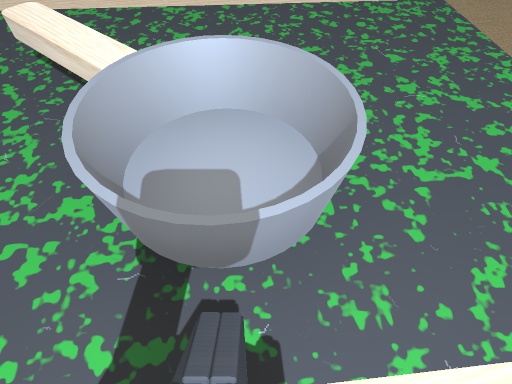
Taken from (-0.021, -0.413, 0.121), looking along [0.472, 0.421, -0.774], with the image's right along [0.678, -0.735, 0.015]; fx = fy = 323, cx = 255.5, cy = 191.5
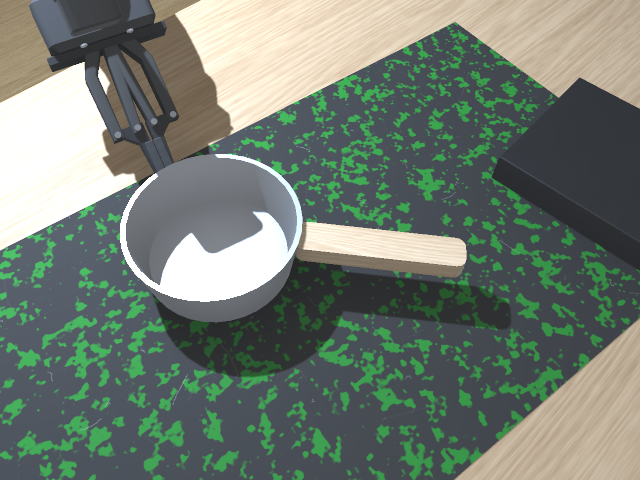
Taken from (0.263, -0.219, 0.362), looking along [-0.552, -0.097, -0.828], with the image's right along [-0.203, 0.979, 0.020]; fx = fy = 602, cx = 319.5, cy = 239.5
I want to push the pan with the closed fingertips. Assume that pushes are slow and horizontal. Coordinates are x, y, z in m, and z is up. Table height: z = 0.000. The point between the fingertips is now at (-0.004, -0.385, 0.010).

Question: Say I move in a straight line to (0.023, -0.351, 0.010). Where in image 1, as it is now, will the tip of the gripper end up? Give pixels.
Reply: (211, 222)

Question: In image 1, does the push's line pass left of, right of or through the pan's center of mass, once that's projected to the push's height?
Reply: Through it

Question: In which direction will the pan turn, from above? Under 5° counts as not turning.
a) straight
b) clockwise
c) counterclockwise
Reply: a
